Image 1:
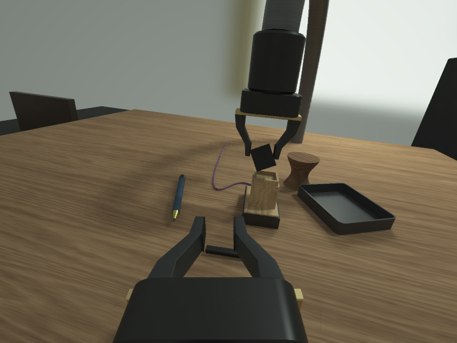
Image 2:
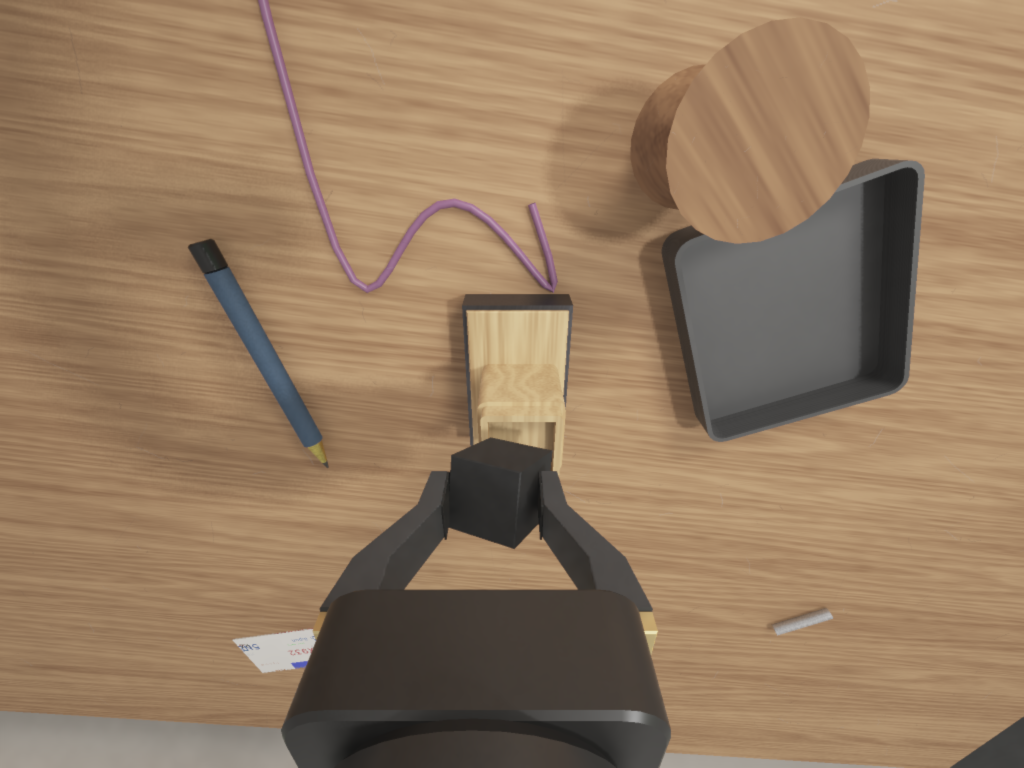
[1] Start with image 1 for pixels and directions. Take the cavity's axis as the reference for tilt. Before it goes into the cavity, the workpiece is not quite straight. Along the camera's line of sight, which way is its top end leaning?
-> Away from the camera

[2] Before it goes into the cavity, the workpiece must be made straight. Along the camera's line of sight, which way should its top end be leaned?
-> Toward the camera

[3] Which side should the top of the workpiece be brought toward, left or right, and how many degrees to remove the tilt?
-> Right, 27°

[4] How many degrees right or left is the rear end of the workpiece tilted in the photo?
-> 27° left.

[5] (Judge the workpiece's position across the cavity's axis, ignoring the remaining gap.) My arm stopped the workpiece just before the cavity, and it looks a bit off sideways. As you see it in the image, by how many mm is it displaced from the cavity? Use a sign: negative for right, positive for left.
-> +1.2 mm

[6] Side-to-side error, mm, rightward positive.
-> -1.2 mm

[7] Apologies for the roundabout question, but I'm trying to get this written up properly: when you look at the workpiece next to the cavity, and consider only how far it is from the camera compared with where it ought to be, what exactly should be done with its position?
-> Move it farther from the camera

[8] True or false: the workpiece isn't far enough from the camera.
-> True
